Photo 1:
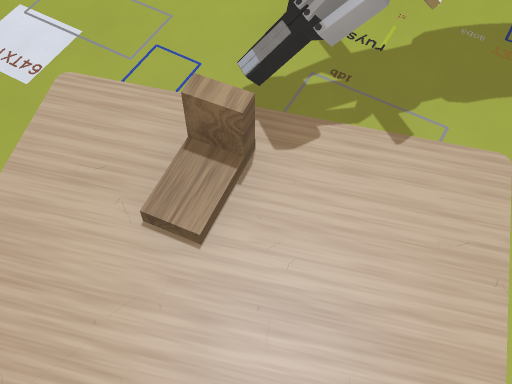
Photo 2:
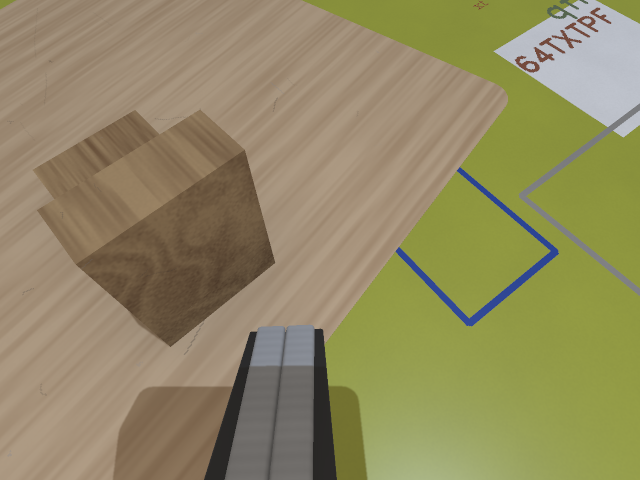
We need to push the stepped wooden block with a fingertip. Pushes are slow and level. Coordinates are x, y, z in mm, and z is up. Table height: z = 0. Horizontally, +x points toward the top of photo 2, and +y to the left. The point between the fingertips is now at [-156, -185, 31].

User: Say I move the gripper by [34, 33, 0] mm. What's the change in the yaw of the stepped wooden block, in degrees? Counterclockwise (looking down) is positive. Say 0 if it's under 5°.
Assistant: 0

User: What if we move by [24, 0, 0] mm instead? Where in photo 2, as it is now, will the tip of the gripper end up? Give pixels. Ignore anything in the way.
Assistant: [291, 267]

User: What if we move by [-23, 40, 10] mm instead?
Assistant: [71, 465]
